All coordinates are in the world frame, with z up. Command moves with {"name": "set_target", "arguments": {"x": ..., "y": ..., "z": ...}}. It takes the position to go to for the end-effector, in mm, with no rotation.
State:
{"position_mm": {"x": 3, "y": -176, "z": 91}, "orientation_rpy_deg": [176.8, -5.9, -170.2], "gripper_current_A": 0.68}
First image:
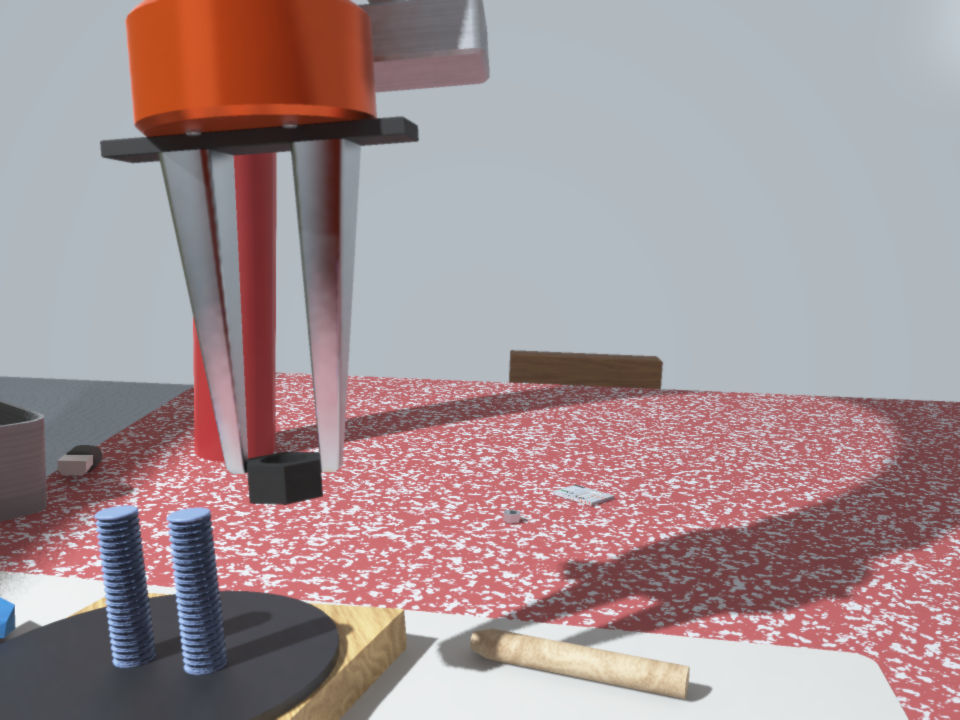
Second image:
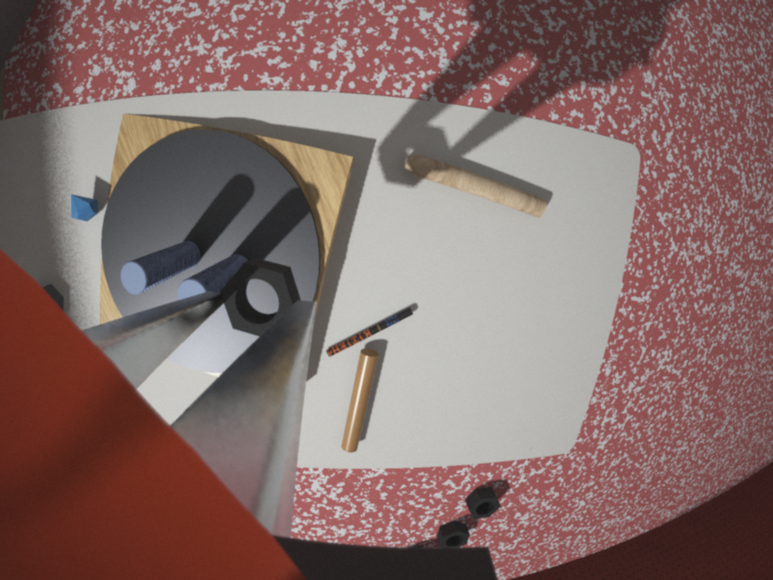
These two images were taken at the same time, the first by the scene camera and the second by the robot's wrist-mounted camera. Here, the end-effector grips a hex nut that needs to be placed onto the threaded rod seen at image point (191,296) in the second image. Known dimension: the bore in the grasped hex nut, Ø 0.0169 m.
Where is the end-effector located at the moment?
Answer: {"x": 3, "y": -176, "z": 91}
